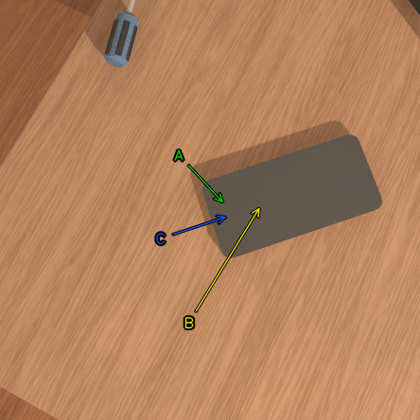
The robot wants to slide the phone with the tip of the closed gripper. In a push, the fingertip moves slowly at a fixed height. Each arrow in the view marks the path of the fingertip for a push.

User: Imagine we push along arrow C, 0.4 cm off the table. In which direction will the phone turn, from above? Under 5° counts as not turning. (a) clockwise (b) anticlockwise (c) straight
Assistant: c
